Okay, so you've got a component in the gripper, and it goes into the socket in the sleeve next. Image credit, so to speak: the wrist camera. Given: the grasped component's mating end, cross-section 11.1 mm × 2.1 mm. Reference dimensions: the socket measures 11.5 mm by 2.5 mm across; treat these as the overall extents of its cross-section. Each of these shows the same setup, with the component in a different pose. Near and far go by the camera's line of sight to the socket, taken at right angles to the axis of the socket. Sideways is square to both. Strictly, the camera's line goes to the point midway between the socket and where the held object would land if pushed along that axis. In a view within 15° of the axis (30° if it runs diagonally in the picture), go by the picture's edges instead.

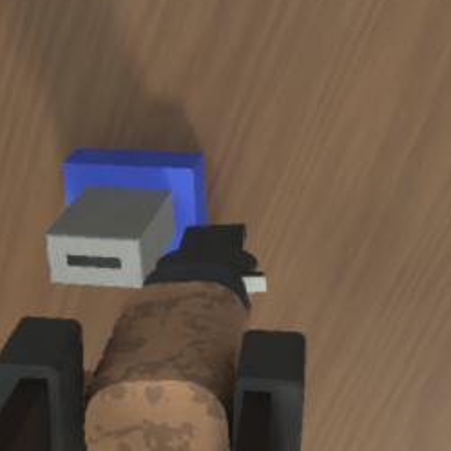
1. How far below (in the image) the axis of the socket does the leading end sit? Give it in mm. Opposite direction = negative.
-13.7
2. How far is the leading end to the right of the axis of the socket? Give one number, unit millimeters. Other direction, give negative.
+28.2
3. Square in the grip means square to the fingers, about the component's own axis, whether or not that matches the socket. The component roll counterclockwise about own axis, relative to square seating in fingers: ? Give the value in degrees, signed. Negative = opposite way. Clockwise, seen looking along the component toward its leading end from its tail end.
+6
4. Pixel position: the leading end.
x=216, y=229
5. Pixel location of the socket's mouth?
x=93, y=261

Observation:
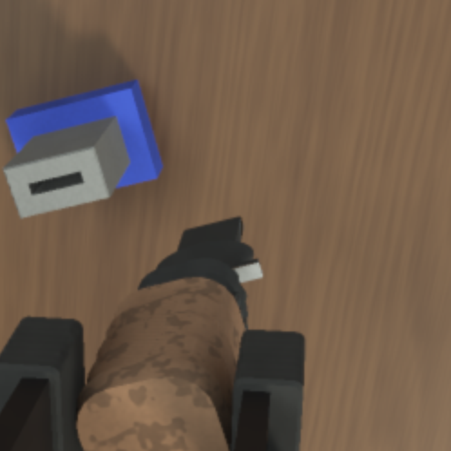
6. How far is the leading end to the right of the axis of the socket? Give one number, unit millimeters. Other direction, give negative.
+30.8
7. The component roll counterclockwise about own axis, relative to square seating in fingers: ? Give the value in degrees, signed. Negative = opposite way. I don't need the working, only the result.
+18
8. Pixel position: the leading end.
x=214, y=227
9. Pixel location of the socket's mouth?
x=56, y=183

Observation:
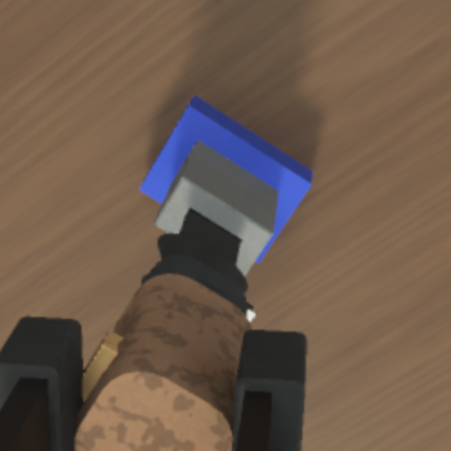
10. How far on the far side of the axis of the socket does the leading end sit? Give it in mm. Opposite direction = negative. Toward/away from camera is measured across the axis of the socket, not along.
-0.2
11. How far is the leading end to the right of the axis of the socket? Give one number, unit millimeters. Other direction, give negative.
-0.1
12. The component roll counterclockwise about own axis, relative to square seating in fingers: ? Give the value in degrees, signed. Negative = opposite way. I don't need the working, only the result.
-30
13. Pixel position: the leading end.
x=212, y=230
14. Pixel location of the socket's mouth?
x=213, y=229

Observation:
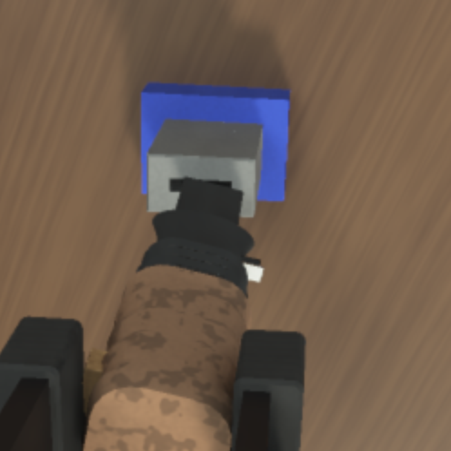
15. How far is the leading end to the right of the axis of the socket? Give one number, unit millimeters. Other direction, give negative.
+2.3
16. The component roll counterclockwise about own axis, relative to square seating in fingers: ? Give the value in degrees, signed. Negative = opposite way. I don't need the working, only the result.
-12
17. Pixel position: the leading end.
x=213, y=188
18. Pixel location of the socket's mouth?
x=200, y=186

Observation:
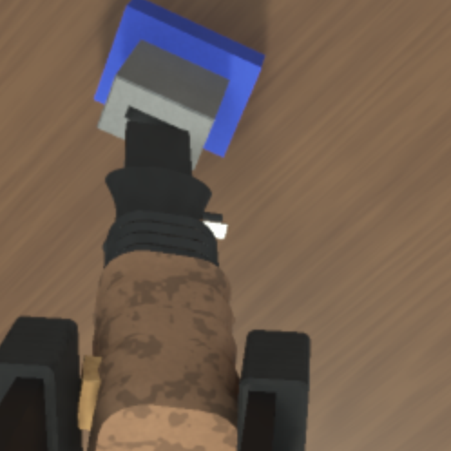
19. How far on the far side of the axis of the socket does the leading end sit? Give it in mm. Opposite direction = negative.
-3.8
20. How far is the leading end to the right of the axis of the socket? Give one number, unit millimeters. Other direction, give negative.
+0.9
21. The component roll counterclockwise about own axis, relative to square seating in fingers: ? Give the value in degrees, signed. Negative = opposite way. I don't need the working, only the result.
-11
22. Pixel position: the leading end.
x=157, y=130
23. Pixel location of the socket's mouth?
x=154, y=124

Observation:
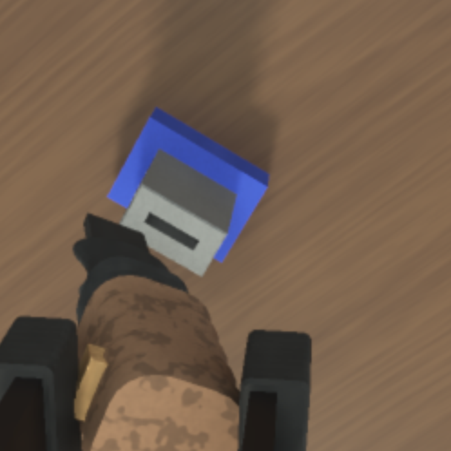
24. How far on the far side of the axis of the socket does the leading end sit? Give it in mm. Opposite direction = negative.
-2.4
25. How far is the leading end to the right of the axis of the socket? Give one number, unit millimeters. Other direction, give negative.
-10.4
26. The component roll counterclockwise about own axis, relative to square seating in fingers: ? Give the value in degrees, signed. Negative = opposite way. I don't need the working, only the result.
-22
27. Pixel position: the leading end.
x=113, y=227
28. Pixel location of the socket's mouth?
x=171, y=231

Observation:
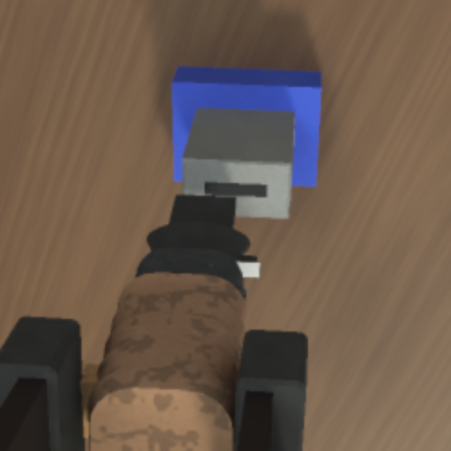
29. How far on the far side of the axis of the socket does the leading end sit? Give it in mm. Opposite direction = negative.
+2.7
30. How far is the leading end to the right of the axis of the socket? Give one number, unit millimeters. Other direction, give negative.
-4.9
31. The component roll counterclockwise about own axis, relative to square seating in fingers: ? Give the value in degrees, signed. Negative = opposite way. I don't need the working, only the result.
0
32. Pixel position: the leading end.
x=206, y=200
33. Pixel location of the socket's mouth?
x=235, y=189

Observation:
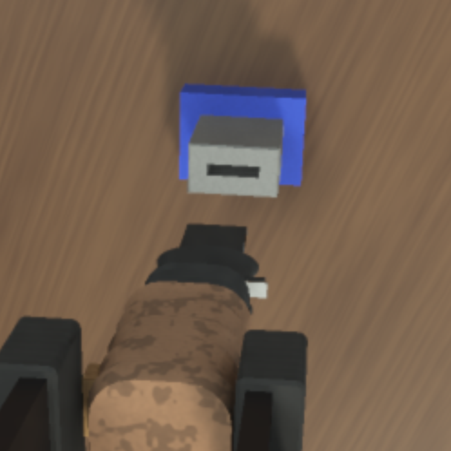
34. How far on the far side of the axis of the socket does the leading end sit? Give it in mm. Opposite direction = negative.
0.0
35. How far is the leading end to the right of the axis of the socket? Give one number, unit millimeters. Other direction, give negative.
0.0
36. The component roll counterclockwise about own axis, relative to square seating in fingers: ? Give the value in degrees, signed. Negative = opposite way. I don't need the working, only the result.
0
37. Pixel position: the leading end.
x=217, y=230
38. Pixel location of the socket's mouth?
x=233, y=171
